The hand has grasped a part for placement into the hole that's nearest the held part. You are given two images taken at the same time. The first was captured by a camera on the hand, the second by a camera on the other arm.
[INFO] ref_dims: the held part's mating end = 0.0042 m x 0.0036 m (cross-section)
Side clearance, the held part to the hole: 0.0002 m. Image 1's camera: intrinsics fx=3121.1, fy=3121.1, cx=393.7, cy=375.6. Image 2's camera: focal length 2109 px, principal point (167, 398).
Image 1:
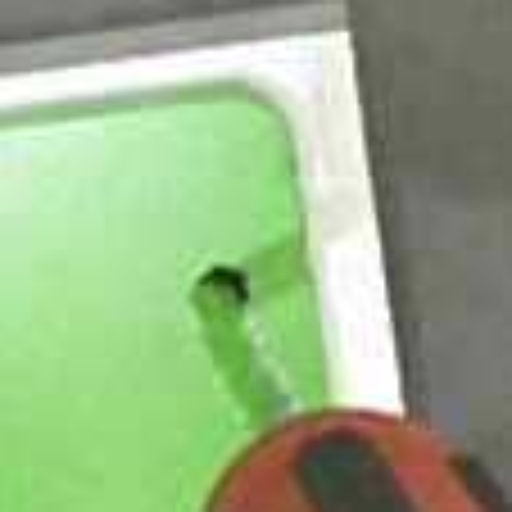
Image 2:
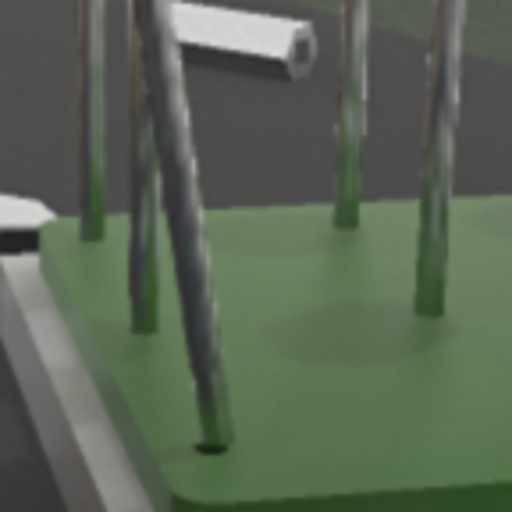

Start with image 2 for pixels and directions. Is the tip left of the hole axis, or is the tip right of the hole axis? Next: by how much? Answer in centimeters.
Right, 0.09 cm
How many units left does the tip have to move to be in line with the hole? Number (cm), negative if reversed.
+0.09
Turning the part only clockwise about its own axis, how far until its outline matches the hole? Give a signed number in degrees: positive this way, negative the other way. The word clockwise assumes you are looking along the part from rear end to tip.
-3
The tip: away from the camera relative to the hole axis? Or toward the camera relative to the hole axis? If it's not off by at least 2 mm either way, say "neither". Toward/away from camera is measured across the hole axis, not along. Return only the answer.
neither
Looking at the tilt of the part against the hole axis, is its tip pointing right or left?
Right
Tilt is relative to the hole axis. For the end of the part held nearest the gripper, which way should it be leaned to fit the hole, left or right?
right
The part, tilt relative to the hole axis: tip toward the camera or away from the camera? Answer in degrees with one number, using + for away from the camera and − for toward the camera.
+3
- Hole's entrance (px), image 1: (223, 290)
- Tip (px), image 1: (211, 304)
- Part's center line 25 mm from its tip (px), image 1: (259, 393)
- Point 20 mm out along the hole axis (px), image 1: (218, 368)
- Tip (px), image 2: (218, 441)
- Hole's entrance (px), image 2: (211, 448)
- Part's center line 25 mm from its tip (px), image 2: (189, 245)
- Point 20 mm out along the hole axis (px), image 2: (215, 288)
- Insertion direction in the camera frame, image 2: [-0.01, 0.93, 0.37]
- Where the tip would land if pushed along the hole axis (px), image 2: (218, 444)
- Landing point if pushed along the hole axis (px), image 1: (211, 302)
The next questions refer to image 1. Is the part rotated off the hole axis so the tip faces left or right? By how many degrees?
Left, 9°
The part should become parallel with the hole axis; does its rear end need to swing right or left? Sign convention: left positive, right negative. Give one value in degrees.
+9
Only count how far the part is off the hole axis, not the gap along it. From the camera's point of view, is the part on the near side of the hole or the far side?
The far side.
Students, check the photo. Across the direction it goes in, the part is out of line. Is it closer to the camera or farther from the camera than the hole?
Farther
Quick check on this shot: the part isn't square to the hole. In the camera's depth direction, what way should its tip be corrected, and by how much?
Toward the camera, 3°
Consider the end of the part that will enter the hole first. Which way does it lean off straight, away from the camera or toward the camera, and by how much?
Away from the camera, 3°
